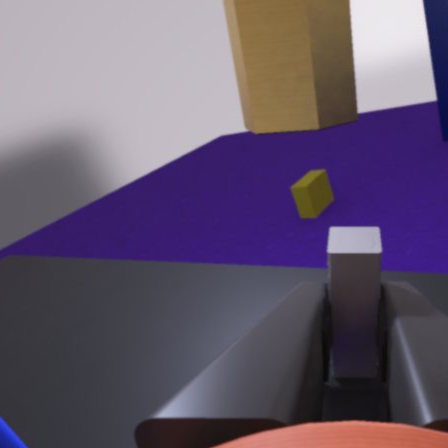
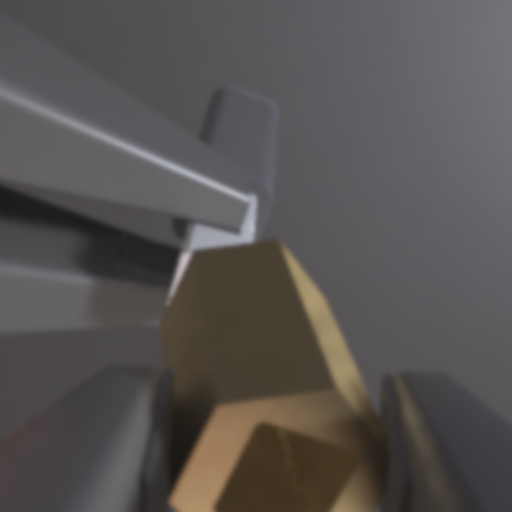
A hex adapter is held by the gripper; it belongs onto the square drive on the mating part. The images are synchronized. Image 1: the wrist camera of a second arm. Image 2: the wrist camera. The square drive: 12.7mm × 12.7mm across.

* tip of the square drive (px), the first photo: (354, 239)
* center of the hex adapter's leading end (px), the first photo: (300, 125)
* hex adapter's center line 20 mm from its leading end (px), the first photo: (288, 24)
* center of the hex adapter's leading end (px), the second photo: (242, 309)
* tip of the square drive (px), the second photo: (207, 291)
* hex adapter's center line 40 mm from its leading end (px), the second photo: (279, 456)
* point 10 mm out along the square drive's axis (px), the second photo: (202, 316)
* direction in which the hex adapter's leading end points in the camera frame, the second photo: [-0.14, -0.41, 0.90]
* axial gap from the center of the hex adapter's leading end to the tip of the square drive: 27 mm
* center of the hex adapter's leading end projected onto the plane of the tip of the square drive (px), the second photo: (249, 243)
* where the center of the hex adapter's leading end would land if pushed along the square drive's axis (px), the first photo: (307, 230)
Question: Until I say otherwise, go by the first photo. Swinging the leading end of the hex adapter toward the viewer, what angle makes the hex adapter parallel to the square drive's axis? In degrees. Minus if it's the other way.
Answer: -8
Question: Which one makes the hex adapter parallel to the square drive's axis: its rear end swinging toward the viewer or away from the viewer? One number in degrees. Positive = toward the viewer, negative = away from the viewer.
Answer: 8
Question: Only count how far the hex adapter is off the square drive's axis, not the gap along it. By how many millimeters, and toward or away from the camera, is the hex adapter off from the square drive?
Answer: 5 mm away from the camera.
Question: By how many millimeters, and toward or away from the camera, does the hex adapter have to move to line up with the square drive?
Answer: 5 mm toward the camera.
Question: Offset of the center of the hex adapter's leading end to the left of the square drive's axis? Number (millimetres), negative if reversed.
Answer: 12
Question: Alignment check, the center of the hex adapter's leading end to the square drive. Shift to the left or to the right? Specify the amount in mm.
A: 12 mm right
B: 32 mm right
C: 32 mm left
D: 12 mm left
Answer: A
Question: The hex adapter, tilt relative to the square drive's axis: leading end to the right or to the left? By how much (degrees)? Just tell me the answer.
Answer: right, 4 degrees
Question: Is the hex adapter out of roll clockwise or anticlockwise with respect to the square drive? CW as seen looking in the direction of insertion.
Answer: clockwise
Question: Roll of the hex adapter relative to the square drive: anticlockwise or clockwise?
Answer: clockwise
